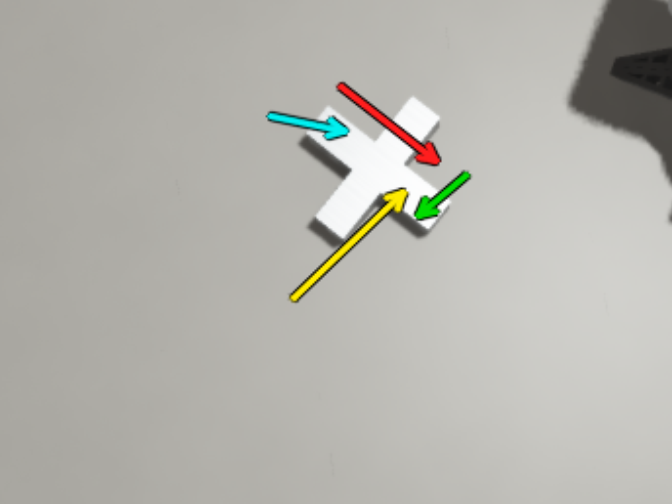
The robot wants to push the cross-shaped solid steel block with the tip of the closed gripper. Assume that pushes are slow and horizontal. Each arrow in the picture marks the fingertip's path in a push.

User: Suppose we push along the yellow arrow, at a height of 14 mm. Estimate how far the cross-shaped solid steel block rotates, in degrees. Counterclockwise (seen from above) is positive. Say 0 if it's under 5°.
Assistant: 28
